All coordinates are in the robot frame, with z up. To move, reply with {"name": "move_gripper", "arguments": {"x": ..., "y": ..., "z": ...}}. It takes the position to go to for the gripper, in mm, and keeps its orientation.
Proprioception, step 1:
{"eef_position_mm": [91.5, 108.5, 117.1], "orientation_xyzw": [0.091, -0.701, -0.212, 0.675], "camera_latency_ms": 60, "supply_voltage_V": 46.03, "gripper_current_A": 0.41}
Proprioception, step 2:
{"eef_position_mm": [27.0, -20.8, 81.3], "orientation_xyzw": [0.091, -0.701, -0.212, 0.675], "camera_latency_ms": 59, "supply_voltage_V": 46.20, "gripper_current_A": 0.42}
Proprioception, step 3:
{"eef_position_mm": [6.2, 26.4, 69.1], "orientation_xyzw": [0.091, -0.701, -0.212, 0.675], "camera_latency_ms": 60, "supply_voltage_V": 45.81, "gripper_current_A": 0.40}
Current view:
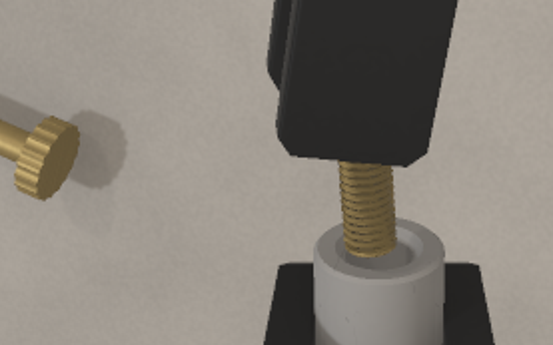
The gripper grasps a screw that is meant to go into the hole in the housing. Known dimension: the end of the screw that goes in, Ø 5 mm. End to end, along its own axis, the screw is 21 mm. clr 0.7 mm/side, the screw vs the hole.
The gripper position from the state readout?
[6.2, 26.4, 69.1]
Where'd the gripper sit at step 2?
[27.0, -20.8, 81.3]
